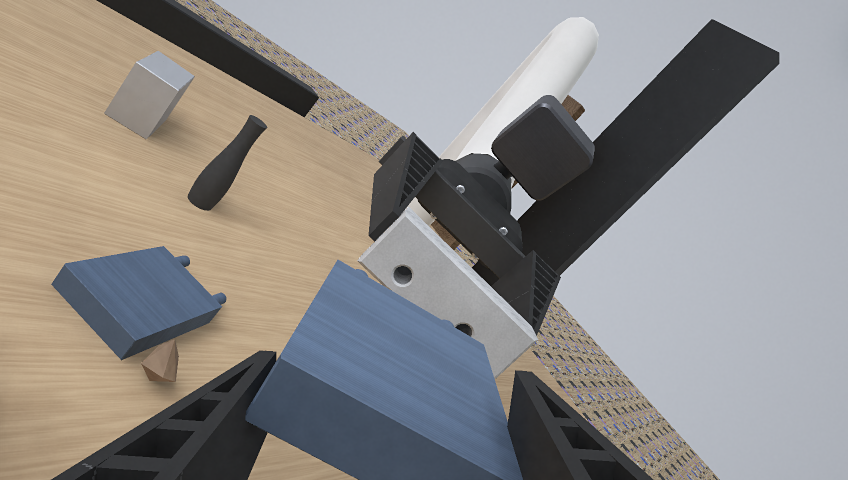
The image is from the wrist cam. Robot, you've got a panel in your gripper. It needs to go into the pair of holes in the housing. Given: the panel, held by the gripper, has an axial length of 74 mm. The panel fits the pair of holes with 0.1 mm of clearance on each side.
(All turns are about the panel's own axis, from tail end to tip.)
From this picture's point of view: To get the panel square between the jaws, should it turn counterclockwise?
Yes
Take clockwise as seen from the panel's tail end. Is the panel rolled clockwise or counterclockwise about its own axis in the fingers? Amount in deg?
27 degrees clockwise
